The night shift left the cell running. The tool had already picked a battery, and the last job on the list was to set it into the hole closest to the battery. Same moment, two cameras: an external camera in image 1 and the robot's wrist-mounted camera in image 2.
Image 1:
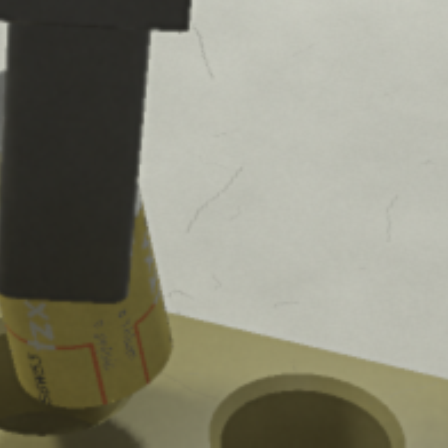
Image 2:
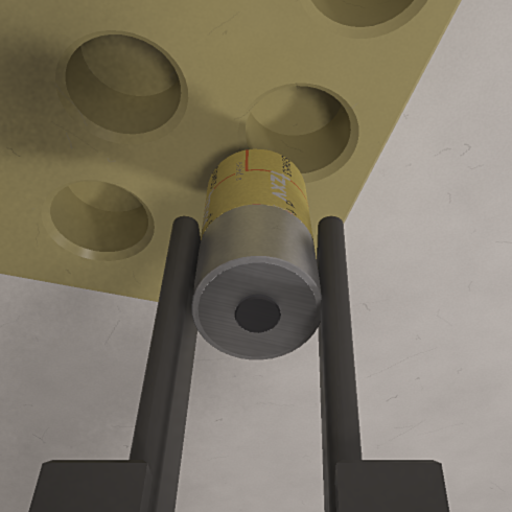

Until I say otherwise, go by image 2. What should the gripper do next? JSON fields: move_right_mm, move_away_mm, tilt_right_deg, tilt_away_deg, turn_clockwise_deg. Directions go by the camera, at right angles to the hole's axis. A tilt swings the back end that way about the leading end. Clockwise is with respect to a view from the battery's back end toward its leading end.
{"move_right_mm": 11.7, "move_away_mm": -8.6, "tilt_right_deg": -1, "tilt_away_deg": 12, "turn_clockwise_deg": 0}
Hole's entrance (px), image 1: (42, 371)
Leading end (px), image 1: (95, 356)
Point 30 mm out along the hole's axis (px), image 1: (45, 228)
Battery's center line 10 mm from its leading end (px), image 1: (83, 308)
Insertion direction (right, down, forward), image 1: [-0.04, 0.88, 0.47]
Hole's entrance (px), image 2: (298, 136)
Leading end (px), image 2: (256, 193)
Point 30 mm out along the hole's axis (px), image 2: (304, 210)
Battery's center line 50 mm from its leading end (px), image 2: (257, 311)
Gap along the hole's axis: 13 mm
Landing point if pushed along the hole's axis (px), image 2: (256, 163)
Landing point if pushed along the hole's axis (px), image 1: (92, 418)
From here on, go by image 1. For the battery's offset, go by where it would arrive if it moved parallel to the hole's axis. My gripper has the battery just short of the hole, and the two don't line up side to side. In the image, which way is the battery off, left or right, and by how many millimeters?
Right, 9 mm
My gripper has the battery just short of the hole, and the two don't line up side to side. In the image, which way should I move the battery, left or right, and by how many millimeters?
Left, 9 mm
